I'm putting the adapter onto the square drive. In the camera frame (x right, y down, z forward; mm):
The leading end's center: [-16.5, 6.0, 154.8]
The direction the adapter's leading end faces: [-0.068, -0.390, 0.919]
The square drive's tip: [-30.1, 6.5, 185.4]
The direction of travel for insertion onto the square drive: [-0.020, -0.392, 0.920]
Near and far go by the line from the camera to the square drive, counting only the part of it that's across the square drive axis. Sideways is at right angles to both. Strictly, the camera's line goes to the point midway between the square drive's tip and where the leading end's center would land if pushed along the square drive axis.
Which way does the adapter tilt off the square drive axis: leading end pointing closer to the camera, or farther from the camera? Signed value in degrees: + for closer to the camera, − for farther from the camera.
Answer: -1
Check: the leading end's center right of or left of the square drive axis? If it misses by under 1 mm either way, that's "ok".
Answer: right
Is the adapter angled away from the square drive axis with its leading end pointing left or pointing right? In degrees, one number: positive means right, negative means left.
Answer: -3
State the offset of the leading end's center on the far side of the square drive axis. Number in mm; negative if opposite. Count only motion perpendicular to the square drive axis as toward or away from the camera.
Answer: -16
